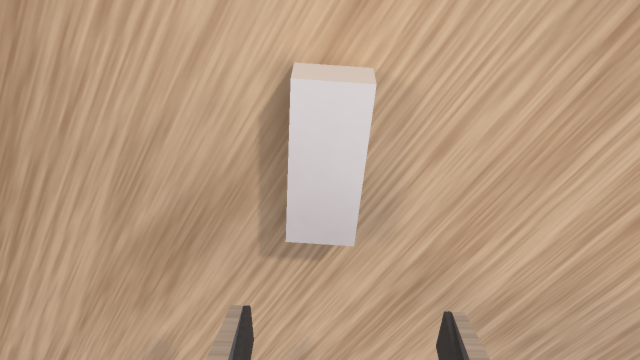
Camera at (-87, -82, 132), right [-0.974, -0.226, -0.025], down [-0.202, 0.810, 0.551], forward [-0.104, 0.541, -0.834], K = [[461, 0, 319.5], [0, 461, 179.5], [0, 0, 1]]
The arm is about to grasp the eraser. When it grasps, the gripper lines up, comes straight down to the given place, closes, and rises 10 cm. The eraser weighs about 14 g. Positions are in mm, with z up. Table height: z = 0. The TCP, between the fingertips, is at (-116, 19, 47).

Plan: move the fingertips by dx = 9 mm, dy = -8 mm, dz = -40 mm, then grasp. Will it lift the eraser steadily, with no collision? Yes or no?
Yes
